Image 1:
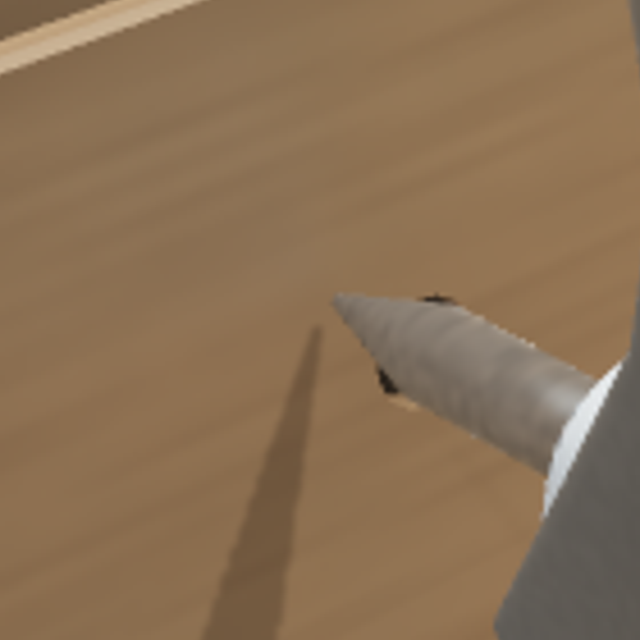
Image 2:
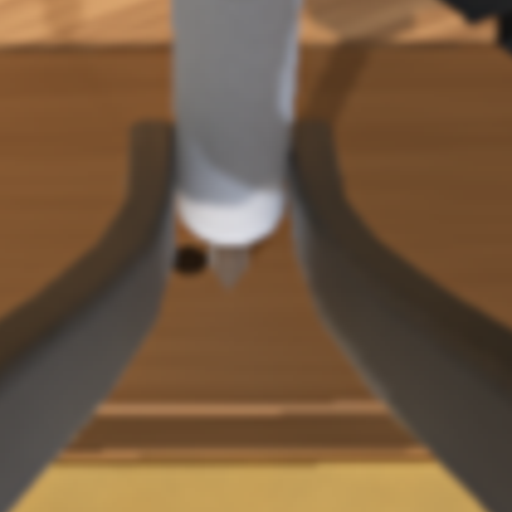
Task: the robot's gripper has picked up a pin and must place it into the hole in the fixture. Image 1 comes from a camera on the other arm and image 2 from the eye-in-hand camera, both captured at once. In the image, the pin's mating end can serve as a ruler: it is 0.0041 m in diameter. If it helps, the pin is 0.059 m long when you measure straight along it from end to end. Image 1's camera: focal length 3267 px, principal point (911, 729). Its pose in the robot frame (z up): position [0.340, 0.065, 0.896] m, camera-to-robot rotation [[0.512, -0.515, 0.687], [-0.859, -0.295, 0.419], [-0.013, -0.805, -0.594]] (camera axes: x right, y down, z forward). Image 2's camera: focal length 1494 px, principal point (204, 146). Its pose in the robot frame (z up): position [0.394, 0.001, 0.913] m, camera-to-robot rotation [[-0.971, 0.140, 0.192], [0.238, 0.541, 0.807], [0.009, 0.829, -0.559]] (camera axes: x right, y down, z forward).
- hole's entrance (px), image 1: (425, 352)
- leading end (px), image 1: (337, 300)
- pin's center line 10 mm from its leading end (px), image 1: (500, 389)
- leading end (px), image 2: (228, 288)
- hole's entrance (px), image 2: (188, 256)
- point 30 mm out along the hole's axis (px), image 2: (185, 101)
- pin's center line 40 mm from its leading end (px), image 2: (234, 71)
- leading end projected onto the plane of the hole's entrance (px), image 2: (228, 291)
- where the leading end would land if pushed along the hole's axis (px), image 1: (326, 294)
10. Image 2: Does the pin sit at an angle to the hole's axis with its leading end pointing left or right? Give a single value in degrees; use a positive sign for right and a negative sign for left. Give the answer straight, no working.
0
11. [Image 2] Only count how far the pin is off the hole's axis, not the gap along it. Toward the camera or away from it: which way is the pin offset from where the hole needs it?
Toward
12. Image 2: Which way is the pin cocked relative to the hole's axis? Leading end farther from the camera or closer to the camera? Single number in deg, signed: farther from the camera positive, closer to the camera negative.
0
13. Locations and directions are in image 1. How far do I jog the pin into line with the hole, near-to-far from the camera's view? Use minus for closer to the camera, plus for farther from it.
+6.3 mm
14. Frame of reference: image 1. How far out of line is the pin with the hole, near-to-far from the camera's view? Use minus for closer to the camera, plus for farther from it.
-6.3 mm
